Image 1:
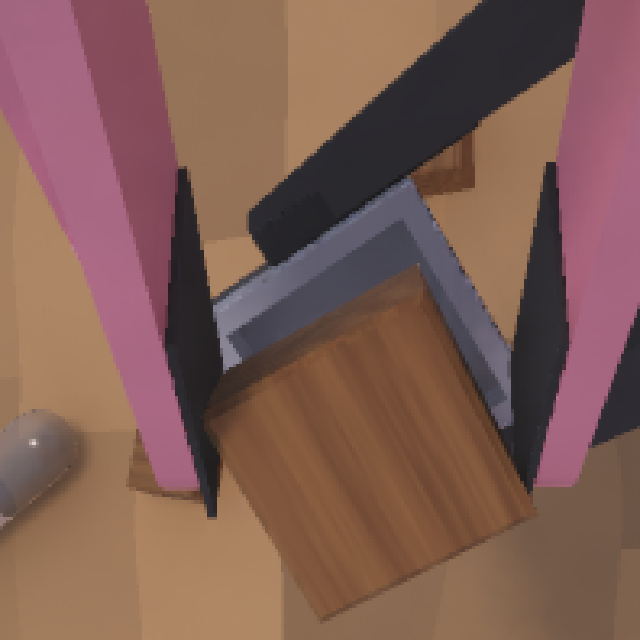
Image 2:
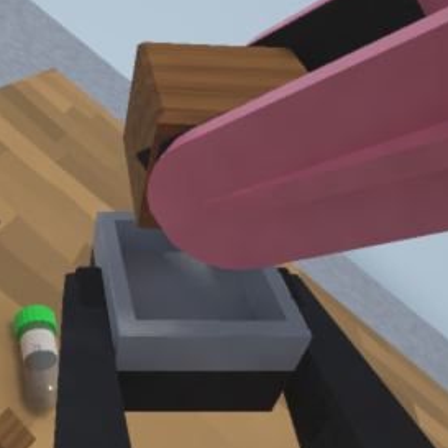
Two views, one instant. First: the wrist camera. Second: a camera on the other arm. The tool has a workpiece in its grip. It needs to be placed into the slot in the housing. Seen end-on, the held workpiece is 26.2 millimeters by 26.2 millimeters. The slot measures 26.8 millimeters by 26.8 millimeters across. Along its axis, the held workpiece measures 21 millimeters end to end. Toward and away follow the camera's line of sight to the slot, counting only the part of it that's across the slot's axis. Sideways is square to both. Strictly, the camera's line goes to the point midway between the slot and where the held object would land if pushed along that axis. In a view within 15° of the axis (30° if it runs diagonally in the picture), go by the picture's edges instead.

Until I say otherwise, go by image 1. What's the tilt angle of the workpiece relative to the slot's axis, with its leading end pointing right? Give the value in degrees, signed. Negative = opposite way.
0
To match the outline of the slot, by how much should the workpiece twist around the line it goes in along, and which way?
Anticlockwise, 4°.
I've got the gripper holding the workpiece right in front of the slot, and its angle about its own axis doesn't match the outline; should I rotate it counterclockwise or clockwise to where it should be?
Rotate it 4° counterclockwise.
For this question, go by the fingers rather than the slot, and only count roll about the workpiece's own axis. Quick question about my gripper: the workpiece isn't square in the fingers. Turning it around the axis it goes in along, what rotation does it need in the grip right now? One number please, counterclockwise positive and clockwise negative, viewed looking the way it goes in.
-28°
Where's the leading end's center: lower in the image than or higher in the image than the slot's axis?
Lower
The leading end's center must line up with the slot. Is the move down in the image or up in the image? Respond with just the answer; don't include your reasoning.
Up
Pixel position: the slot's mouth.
(368, 367)
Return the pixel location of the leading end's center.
(369, 418)
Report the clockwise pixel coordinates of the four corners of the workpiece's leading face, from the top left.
(228, 376), (413, 273), (506, 458), (328, 549)
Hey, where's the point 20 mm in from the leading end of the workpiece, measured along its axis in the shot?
(369, 466)
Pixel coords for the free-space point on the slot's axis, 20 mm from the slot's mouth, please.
(368, 404)
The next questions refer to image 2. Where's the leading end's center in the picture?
(203, 186)
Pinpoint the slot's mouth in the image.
(192, 265)
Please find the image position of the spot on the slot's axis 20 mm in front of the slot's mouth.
(216, 183)
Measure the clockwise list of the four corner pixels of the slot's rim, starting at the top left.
(113, 219), (238, 220), (287, 320), (135, 320)
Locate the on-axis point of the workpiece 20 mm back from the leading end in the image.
(232, 82)
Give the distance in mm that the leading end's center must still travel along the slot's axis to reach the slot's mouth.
19 mm
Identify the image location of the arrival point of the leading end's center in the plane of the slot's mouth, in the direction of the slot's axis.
(182, 261)
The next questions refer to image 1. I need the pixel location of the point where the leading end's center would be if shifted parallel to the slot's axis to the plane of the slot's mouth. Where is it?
(368, 383)
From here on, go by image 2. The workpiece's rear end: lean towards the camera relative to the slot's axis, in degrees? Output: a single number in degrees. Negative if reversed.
0
